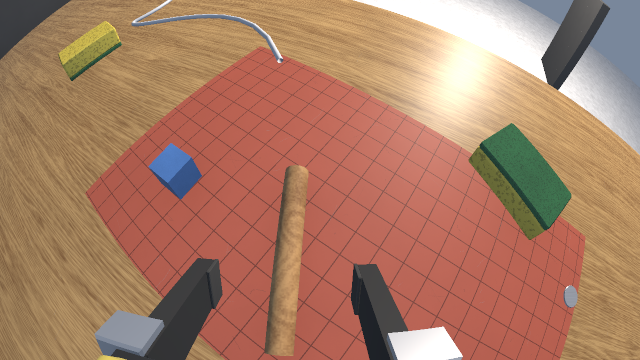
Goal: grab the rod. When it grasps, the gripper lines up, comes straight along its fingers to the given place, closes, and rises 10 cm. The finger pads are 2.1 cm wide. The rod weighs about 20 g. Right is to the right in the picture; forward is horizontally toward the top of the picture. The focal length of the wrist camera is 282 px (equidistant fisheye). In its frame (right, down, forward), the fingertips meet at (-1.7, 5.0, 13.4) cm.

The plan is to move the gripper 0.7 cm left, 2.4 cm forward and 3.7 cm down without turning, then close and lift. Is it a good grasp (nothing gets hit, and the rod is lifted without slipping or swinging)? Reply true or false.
true

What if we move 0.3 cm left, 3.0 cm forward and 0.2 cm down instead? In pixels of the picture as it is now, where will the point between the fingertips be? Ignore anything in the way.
(283, 226)

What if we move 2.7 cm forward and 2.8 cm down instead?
(290, 246)

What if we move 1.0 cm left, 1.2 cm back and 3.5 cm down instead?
(273, 309)
